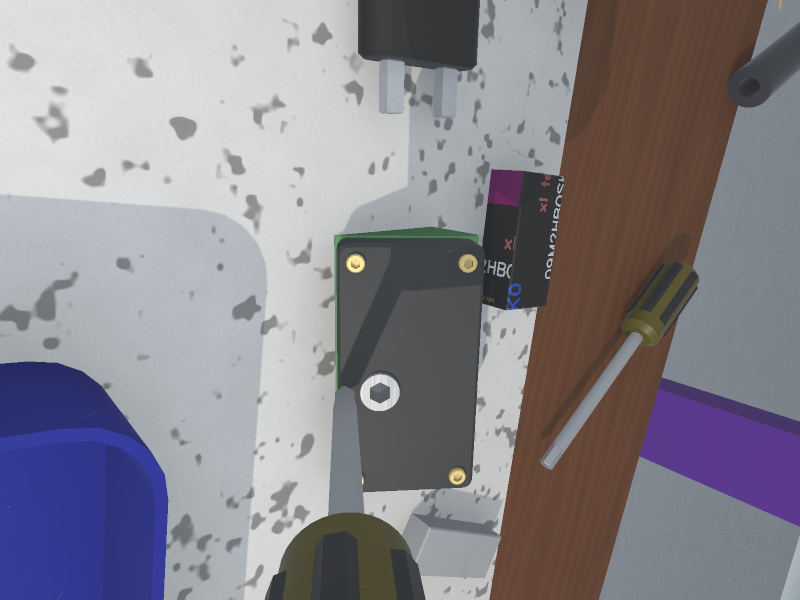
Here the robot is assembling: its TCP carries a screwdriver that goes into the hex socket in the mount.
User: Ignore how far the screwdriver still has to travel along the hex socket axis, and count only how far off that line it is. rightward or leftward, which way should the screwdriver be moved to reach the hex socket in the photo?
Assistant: rightward
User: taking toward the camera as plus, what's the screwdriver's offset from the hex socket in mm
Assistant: +2.0 mm
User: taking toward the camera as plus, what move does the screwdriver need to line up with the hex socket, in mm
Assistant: -2.0 mm
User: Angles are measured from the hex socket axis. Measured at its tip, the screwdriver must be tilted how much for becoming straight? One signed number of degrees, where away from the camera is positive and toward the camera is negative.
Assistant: -7°
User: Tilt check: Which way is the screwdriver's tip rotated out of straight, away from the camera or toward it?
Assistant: The tip is rotated 7° away from the camera.
